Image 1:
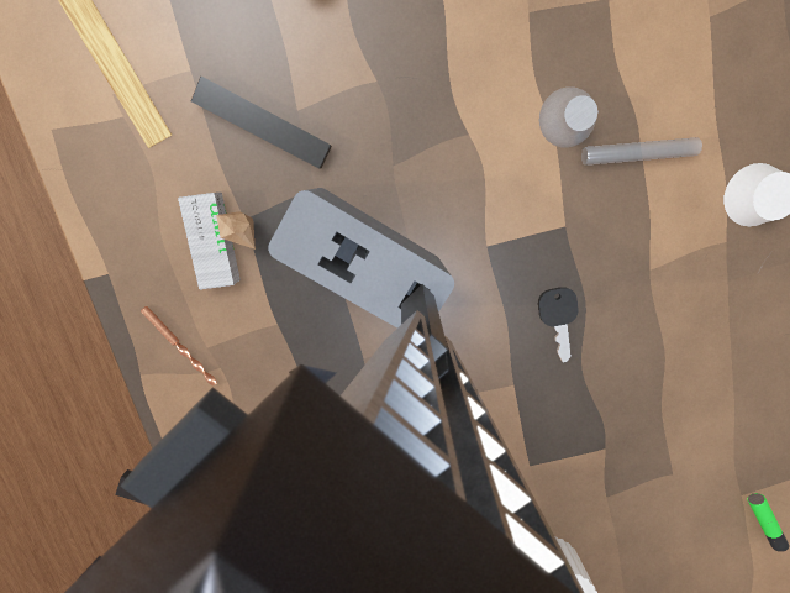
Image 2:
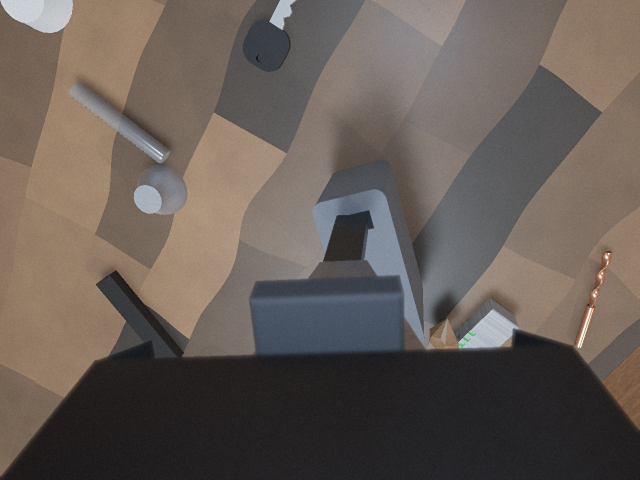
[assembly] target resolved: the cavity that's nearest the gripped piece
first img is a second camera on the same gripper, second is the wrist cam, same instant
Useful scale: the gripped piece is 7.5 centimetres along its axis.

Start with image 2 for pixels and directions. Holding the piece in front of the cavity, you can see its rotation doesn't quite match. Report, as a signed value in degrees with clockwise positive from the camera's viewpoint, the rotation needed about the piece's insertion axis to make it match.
-13 degrees
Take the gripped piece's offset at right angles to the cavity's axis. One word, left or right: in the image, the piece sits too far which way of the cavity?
left
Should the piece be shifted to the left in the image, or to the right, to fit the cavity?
It should be shifted to the right.
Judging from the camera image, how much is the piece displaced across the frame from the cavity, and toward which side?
1 mm toward the left
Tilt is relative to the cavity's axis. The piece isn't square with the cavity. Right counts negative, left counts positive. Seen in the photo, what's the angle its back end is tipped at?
-2°
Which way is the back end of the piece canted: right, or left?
It's canted right.
